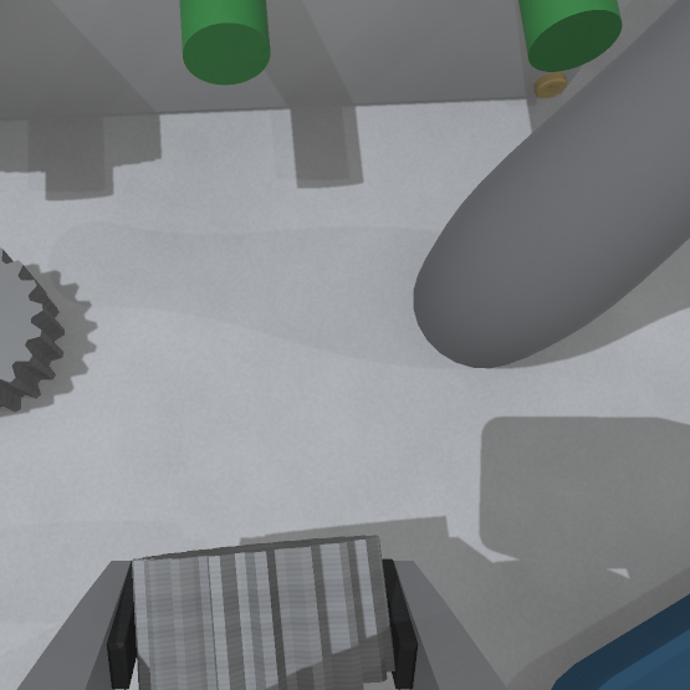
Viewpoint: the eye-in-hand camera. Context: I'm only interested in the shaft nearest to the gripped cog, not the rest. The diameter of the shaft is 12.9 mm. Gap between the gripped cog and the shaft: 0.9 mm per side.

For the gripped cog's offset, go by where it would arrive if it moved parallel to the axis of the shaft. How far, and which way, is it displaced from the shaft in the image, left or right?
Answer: 0.7 mm left

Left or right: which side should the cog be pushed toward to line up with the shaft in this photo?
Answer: right

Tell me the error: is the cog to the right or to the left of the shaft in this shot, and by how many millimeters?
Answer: To the left, 0.7 millimeters

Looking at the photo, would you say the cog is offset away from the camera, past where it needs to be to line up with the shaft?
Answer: Yes

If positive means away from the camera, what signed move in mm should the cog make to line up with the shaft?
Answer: -2.2 mm

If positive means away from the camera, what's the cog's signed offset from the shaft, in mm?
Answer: +2.2 mm
